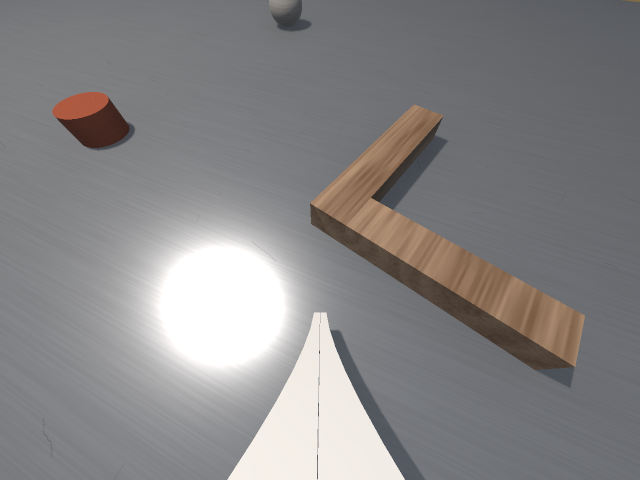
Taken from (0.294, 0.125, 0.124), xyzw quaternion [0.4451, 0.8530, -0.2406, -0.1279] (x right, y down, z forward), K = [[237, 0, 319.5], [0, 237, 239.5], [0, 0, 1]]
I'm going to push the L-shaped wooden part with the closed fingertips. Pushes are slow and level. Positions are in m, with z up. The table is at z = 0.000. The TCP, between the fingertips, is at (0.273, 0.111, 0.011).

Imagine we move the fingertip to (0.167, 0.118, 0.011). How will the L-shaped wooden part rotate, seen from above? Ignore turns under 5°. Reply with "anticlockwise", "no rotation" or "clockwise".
no rotation
